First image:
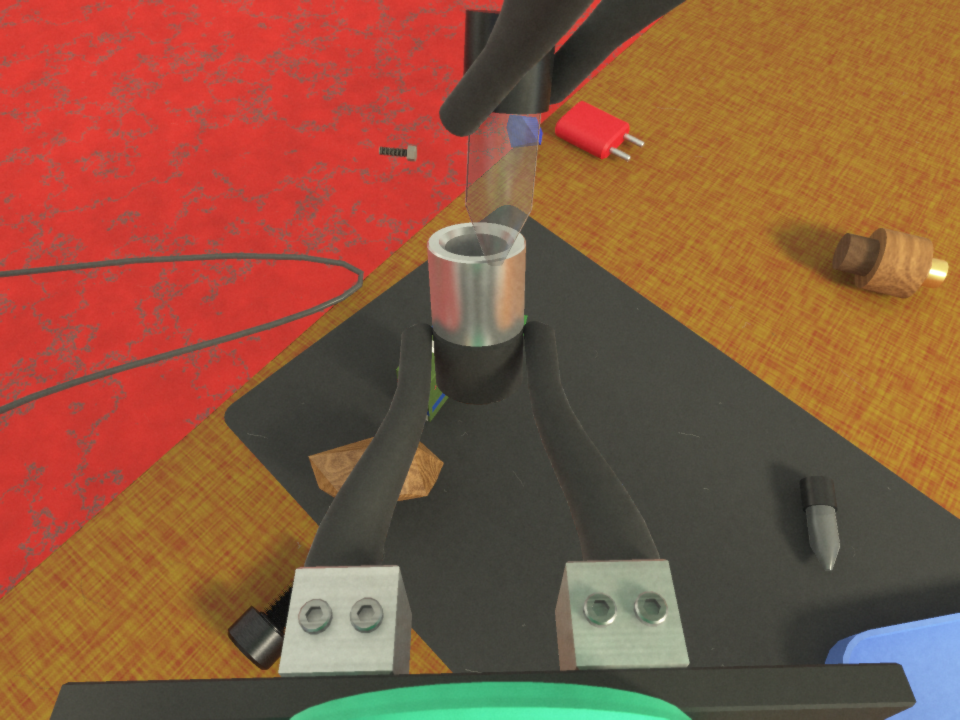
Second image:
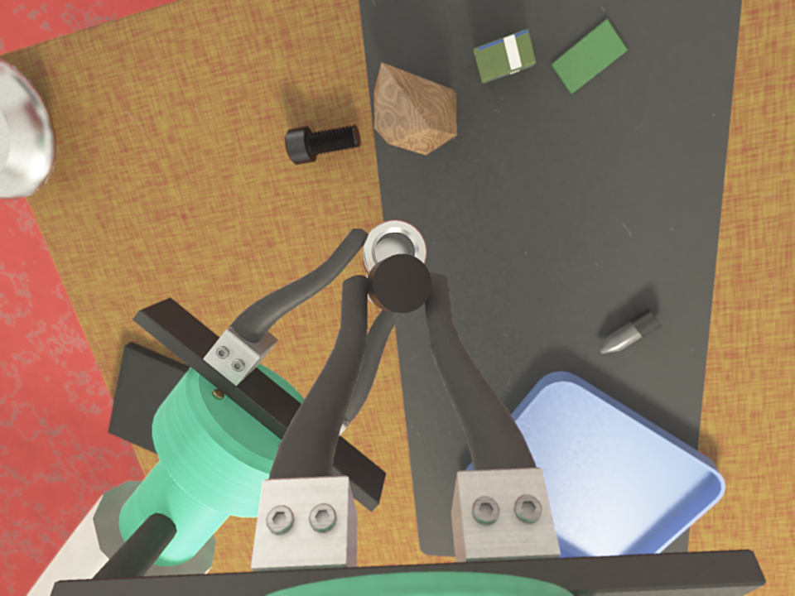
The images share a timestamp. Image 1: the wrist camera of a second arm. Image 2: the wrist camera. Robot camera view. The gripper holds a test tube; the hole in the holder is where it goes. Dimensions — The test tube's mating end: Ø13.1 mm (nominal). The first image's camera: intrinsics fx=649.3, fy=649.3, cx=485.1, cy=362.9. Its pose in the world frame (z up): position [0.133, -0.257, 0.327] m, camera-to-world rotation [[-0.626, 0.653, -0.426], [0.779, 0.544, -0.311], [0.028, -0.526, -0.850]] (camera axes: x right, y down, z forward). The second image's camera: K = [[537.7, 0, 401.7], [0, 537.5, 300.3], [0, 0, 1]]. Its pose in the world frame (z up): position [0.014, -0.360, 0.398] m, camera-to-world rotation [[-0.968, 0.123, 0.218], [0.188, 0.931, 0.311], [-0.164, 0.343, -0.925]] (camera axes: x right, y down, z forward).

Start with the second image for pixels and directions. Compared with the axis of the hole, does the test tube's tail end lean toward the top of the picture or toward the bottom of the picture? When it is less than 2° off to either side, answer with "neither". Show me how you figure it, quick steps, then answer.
Tip at (378, 287)
30 mm back along its center line: (393, 284)
If it were straight, that would be at (383, 285)
The difference has a component of 0.8 px toward the top of the picture
At about 3.44 px/mm, that's 0.8 / 3.44 = 0.2 mm
Its tail end leans asin(0.2 / 30) = 0° that way
Answer: neither

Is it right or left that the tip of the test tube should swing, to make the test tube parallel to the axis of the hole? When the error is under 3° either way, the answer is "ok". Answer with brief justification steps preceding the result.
Tip at (378, 287)
30 mm back along its center line: (393, 284)
If it were straight, that would be at (383, 285)
The difference has a component of 10.0 px right
At about 3.43 px/mm, that's 10.0 / 3.43 = 2.9 mm
Its tail end leans asin(2.9 / 30) = 6° that way, so its tip points left
Answer: Right

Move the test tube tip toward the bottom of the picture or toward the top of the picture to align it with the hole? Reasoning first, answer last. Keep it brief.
Tip at (378, 287), hole at (395, 251)
Gap along the axis ≈ 0.7 mm
Pushed straight in, it lands at (378, 287)
Its miss has a component of 35.7 px toward the bottom of the picture
Scale that way ≈ 2.88 px/mm
Offset = 35.7 / 2.88 = 12.4 mm
Answer: Up

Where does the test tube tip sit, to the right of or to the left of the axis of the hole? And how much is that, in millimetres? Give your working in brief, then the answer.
Tip at (378, 287), hole at (395, 251)
Gap along the axis ≈ 0.7 mm
Pushed straight in, it lands at (378, 287)
Its miss has a component of 16.5 px left
Scale that way ≈ 2.87 px/mm
Offset = 16.5 / 2.87 = 5.7 mm
Answer: Left, 5.7 mm

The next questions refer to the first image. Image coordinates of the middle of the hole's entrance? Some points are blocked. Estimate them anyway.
(476, 240)

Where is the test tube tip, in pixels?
(494, 263)

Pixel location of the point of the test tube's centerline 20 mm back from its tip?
(501, 163)

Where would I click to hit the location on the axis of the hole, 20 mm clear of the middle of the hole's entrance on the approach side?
(474, 148)

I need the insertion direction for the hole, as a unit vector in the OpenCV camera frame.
[0.01, 0.83, 0.56]

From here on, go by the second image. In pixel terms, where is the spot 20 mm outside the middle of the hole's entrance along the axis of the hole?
(400, 246)

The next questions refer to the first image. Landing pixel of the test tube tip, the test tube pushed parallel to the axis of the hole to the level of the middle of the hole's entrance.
(494, 266)

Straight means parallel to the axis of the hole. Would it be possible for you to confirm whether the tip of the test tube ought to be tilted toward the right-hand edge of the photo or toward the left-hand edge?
It ought to be tilted toward the right-hand edge.

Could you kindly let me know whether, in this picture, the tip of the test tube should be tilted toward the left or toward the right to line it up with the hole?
The tip should be tilted toward the right.
